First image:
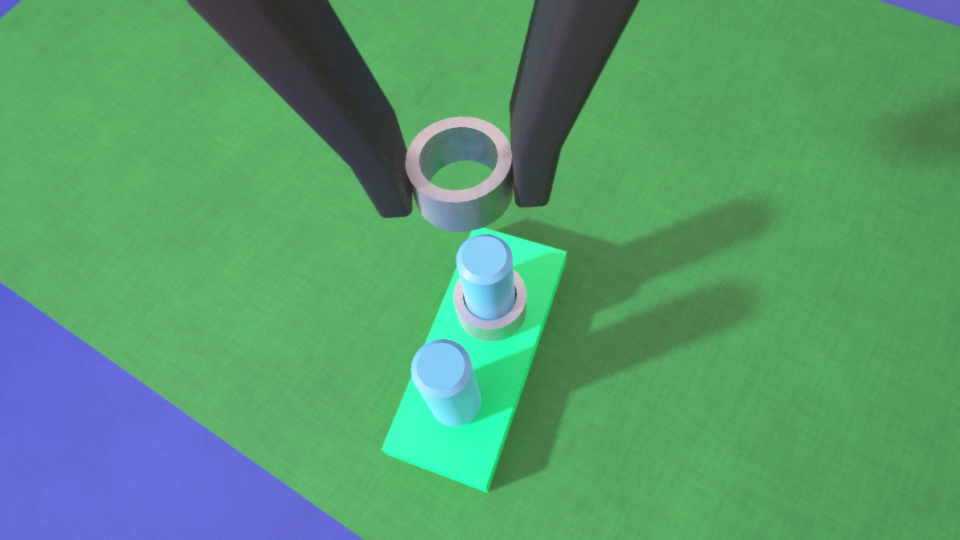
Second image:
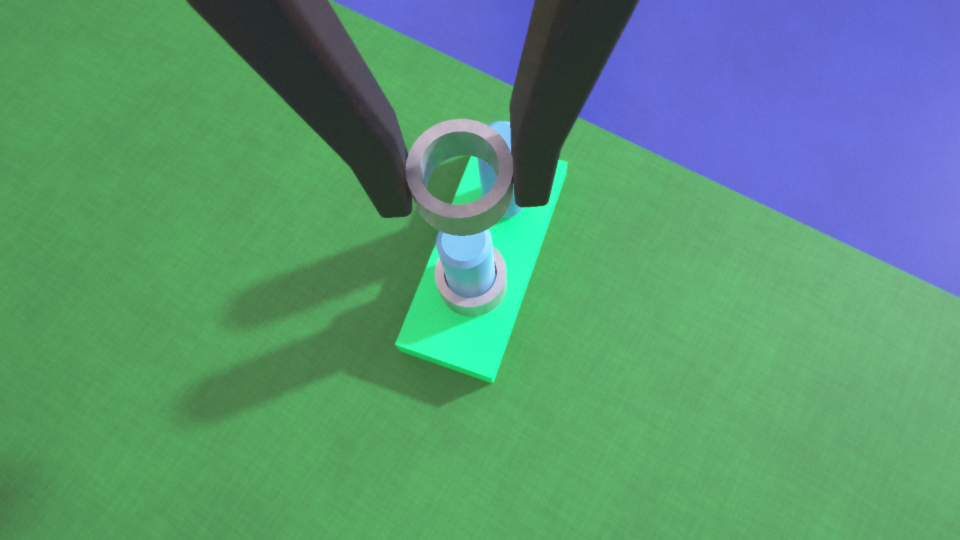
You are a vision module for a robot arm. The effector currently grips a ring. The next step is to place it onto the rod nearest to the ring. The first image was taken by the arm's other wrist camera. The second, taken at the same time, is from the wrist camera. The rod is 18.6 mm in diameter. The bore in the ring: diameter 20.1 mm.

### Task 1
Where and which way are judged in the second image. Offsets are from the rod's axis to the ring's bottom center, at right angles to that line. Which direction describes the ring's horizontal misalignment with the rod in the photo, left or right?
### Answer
Right

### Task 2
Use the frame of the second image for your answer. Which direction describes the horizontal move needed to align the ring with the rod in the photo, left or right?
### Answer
Left

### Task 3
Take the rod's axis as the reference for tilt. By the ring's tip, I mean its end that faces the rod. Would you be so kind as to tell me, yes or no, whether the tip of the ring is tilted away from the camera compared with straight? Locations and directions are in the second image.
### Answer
Yes

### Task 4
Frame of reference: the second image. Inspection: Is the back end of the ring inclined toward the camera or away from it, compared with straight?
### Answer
The back end is inclined 4° toward the camera.

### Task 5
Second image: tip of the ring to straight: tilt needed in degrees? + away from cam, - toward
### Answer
-4°

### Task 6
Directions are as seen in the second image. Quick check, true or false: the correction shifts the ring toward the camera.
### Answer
False

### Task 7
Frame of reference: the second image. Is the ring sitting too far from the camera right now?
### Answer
No
